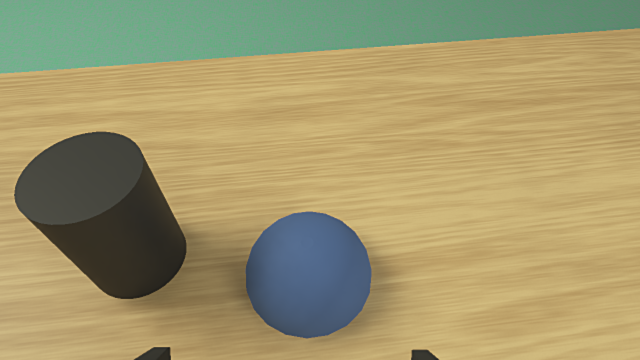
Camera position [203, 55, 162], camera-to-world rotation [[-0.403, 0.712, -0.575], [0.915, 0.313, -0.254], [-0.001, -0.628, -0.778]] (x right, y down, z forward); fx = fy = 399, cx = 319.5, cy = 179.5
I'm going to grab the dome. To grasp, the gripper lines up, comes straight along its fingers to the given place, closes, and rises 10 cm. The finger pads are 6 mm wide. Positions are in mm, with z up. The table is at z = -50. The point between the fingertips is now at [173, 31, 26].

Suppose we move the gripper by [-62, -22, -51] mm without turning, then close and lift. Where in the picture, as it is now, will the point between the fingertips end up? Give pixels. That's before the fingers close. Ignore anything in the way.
[312, 251]

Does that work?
No
